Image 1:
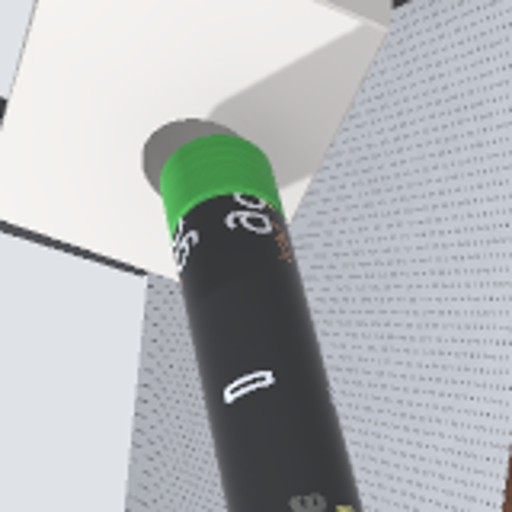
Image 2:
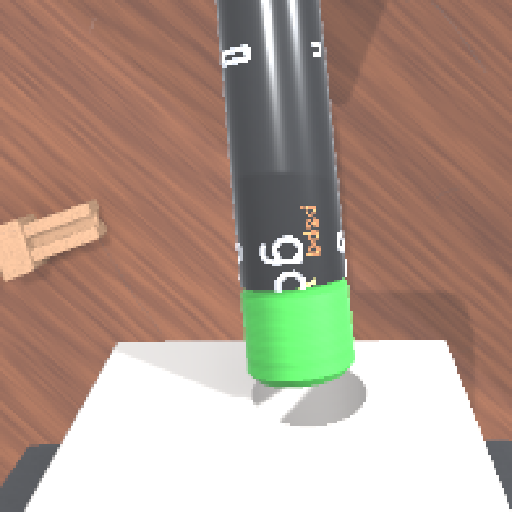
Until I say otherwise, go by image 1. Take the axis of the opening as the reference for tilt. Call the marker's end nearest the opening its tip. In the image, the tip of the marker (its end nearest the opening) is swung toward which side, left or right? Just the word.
left
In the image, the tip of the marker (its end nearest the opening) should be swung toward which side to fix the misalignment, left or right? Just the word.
right
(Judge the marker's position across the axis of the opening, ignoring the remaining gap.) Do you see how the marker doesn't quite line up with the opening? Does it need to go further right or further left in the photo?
It needs to go further left.
